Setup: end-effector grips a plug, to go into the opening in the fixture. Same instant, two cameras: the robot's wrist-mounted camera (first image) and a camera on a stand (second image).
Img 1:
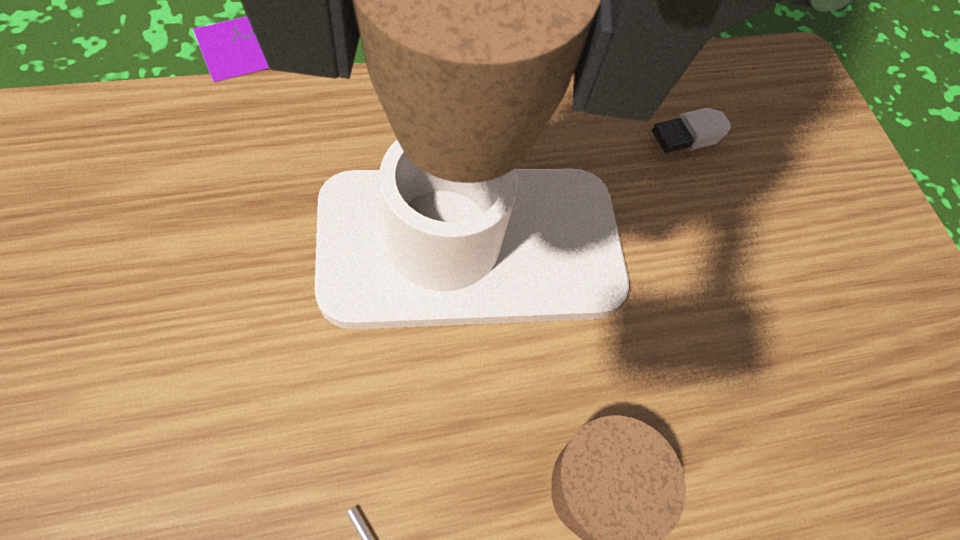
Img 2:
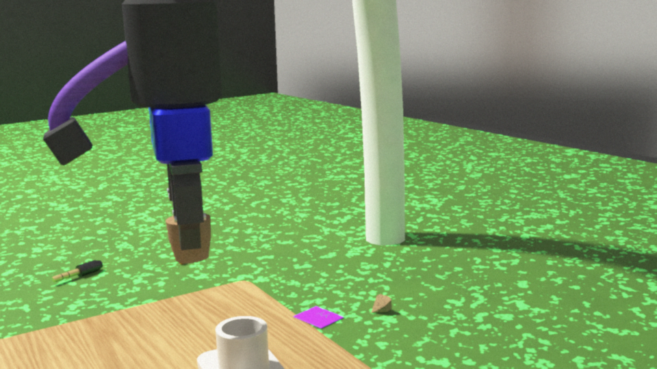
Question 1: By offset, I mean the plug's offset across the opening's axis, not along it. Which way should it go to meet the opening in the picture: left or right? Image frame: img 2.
Right

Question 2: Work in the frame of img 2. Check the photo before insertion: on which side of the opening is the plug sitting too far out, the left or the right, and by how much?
The left, 33.3 mm

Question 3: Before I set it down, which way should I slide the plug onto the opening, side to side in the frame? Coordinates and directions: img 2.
Right

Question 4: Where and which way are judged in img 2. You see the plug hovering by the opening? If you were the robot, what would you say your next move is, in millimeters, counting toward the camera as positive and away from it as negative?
-5.5 mm

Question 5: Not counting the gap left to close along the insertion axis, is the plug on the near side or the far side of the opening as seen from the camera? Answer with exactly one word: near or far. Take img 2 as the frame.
near

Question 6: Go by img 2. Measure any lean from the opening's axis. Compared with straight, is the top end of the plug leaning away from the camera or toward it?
Away
